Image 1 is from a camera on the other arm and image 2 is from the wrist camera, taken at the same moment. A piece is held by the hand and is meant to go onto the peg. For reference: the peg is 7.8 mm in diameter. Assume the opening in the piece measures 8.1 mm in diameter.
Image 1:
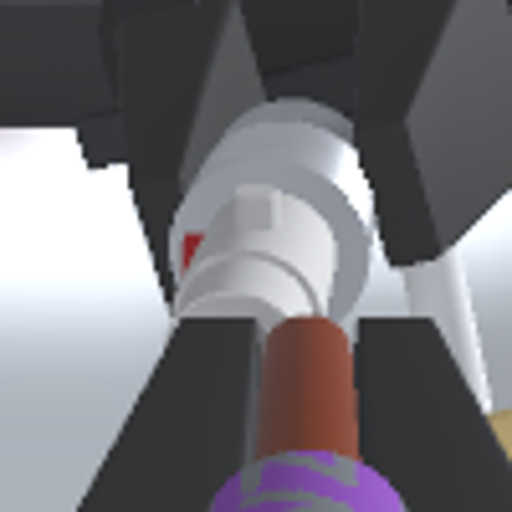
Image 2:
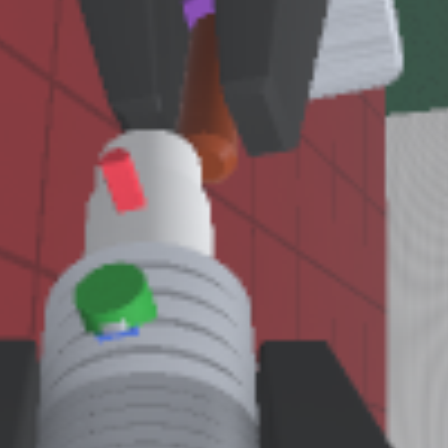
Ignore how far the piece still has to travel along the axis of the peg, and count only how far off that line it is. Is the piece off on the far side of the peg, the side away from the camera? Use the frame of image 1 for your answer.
Yes

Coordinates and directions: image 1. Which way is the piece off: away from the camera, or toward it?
away

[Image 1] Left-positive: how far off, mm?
6.5 mm

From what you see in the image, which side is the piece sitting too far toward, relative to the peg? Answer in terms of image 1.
The left

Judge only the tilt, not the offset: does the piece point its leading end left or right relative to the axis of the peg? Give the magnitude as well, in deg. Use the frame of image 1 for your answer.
Left, 5 deg

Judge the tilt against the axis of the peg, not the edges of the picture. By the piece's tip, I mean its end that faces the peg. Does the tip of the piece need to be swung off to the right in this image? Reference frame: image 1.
Yes.

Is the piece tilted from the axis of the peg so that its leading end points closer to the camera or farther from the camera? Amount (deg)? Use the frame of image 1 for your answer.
Farther, 2 deg

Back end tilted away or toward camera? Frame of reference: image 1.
toward
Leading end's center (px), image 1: [233, 357]
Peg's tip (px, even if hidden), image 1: [307, 348]
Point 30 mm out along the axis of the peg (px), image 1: [307, 241]
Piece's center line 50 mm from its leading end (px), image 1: [290, 189]
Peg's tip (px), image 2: [203, 166]
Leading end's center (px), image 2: [149, 170]
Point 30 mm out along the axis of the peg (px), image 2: [186, 336]
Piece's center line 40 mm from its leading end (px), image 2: [148, 410]
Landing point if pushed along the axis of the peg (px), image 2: [149, 166]
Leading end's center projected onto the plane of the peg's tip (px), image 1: [233, 360]

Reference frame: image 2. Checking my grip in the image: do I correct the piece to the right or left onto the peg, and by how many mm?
Right, 6.6 mm

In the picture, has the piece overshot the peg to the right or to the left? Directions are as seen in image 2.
It has overshot to the left.
